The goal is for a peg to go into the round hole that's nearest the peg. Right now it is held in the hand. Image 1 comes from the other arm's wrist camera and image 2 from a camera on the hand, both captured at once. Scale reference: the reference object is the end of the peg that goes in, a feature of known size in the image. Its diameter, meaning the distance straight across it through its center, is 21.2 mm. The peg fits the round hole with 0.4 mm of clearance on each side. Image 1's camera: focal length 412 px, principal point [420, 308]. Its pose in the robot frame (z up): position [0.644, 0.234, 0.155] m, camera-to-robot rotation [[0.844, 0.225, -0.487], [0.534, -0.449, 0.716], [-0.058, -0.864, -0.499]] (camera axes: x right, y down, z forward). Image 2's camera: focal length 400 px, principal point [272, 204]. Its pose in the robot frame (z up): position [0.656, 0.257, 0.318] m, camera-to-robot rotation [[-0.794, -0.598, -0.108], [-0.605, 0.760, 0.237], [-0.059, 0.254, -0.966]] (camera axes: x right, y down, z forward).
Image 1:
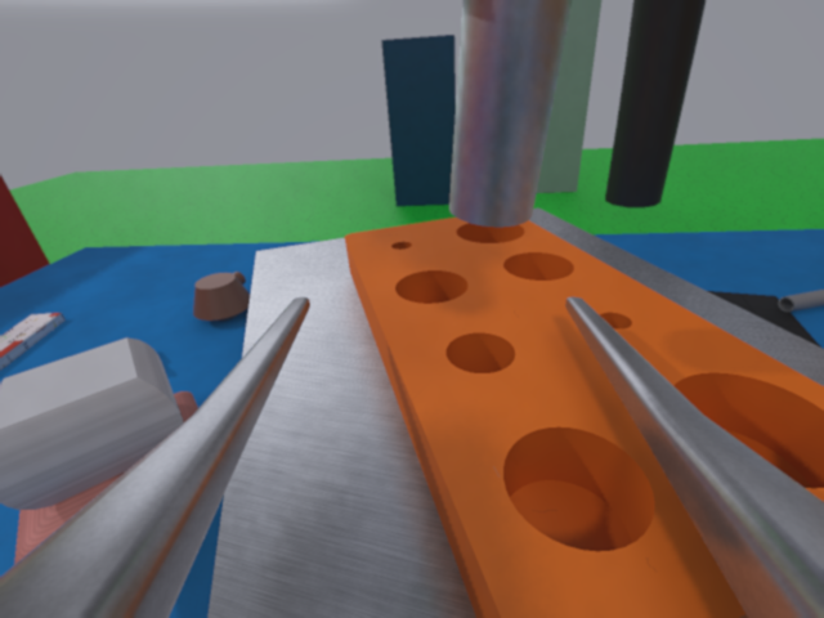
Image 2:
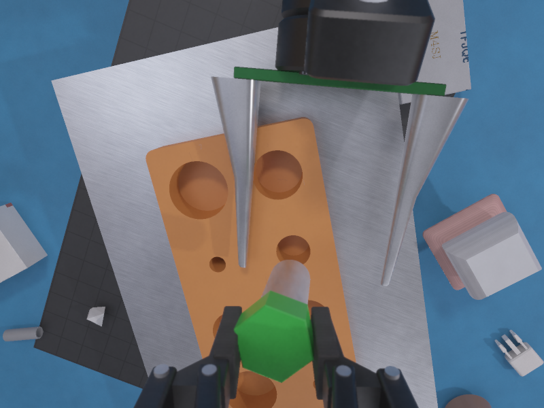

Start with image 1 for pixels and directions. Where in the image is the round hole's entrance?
[480, 351]
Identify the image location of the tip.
[490, 210]
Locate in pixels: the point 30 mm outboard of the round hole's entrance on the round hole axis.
[481, 266]
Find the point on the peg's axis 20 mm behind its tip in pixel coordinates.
[500, 127]
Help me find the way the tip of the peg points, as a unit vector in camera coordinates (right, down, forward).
[-0.02, 0.82, 0.57]
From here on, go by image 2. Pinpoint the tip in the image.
[290, 278]
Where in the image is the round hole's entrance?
[293, 251]
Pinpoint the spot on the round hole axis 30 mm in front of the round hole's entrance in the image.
[292, 270]
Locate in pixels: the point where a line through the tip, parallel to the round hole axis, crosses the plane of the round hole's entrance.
[291, 247]
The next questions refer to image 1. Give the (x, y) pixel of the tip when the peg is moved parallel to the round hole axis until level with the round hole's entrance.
[486, 356]
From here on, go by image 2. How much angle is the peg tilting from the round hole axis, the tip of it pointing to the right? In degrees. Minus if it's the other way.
4
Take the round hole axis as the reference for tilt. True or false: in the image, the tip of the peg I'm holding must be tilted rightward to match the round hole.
False
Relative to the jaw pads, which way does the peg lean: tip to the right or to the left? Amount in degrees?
7° right
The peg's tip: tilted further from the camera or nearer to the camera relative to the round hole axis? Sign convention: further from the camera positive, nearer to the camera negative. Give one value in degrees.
5
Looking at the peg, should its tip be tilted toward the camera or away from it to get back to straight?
toward
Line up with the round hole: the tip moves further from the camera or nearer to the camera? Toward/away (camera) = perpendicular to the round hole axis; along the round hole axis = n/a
further
